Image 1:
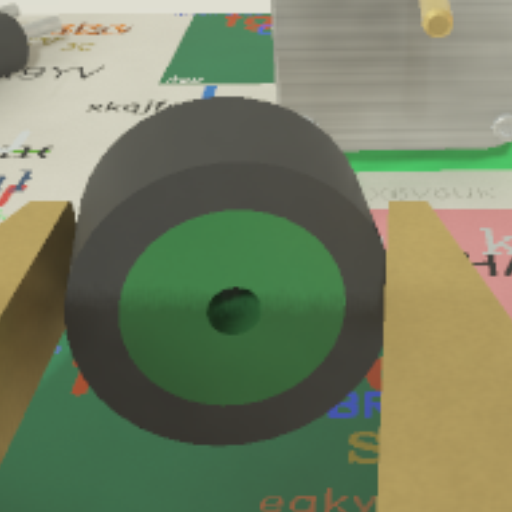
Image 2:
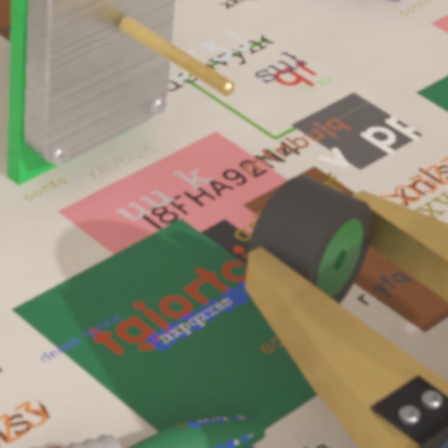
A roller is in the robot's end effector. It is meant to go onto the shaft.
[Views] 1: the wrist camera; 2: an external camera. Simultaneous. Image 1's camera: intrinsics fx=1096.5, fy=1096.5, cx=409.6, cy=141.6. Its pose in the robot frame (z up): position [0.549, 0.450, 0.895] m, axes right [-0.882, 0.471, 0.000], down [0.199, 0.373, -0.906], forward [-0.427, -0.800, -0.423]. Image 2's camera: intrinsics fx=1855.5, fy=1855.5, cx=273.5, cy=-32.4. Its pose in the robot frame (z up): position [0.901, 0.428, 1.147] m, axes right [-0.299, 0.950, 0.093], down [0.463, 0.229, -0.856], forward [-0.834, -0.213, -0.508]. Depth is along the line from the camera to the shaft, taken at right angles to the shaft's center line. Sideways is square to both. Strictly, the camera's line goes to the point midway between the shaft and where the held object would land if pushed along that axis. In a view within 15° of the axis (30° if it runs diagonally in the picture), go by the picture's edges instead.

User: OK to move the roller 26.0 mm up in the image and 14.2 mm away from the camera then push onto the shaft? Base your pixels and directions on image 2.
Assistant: Not yet. Swing the roller's tail end 8.5 deg down in the image and 5.5 deg towards the camera, pivoting on its leading end. Then make that move, and push it straight on.
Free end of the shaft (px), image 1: (438, 25)
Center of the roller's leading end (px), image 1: (224, 226)
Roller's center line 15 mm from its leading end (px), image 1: (231, 289)
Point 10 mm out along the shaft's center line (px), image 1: (442, 47)
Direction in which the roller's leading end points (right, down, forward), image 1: [-0.21, -0.38, 0.90]
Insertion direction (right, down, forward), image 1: [-0.04, -0.42, 0.91]
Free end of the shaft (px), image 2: (231, 90)
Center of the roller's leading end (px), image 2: (278, 231)
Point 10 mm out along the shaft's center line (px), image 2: (255, 105)
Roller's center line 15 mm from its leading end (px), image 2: (325, 253)
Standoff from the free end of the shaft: 47.1 mm
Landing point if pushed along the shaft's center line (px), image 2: (159, 151)
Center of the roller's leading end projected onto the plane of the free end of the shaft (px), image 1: (259, 80)
